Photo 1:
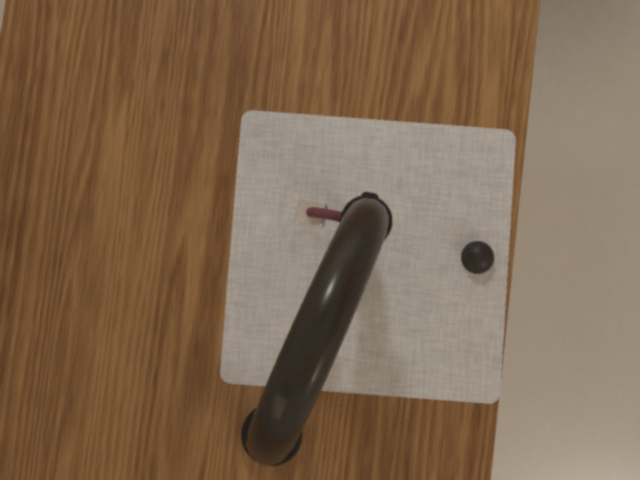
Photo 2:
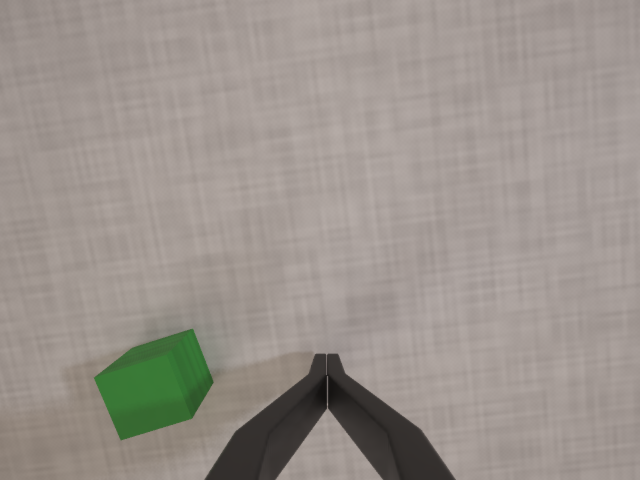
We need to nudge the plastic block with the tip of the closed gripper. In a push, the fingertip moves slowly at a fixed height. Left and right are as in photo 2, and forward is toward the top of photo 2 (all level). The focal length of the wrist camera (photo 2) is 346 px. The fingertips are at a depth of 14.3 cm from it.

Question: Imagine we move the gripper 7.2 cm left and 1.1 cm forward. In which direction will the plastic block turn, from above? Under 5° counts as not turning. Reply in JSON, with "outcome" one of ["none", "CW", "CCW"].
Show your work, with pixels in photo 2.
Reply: The push goes from [326, 370] to [151, 344].
In photo 2, it goes mostly left.
The center of mass is at [159, 380]. Projected to the push's height, it's at [164, 375].
The push's line passes above the center of mass.
Pushing left, above the center of mass, turns it counterclockwise.
Answer: {"outcome": "CCW"}
